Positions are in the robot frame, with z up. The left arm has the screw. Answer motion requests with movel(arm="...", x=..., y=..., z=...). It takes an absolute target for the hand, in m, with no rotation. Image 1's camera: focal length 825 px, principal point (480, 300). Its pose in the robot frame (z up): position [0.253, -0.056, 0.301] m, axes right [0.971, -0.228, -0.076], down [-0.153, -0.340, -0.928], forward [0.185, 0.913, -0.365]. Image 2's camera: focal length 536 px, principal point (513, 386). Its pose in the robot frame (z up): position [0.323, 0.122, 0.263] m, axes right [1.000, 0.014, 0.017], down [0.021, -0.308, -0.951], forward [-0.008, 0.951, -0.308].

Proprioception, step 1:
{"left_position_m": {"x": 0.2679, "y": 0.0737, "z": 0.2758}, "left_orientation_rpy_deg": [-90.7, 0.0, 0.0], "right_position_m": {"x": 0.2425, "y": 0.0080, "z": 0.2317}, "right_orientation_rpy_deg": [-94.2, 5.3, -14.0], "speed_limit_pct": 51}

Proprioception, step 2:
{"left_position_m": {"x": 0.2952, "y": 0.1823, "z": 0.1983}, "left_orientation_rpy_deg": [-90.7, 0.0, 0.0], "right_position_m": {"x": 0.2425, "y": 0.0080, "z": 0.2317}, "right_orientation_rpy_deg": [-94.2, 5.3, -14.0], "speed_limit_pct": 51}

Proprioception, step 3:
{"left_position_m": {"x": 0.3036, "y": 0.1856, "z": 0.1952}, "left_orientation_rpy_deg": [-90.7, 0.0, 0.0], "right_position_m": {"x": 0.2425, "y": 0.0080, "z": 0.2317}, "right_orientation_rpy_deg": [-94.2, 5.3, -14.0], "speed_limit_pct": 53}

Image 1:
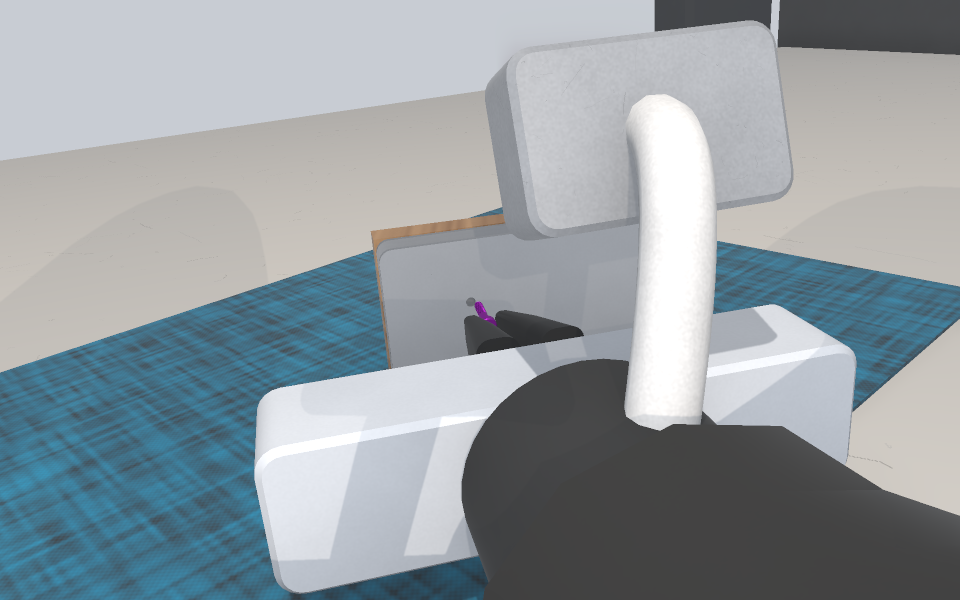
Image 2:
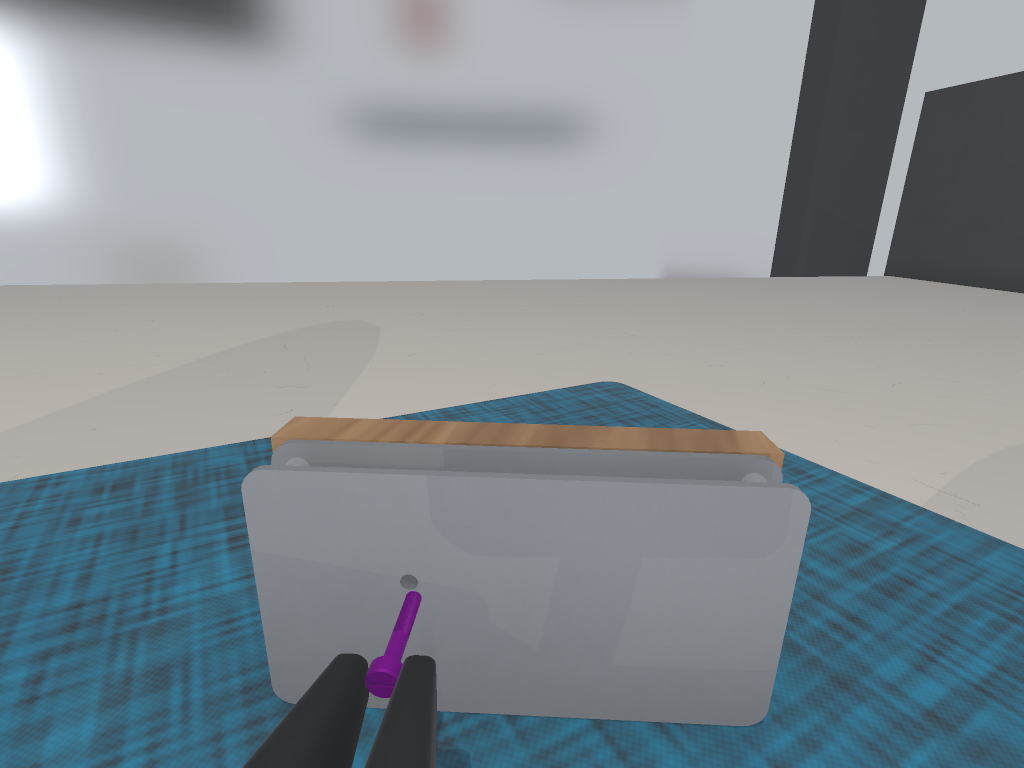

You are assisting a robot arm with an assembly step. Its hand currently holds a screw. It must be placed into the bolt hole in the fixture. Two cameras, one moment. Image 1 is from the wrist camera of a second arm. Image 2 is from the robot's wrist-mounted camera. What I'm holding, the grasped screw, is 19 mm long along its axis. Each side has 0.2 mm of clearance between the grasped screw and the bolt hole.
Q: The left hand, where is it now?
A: {"x": 0.3036, "y": 0.1856, "z": 0.1952}
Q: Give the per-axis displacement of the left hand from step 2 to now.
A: {"x": 0.0084, "y": 0.0033, "z": -0.0031}
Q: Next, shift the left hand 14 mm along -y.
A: movel(arm="left", x=0.3036, y=0.1716, z=0.1952)
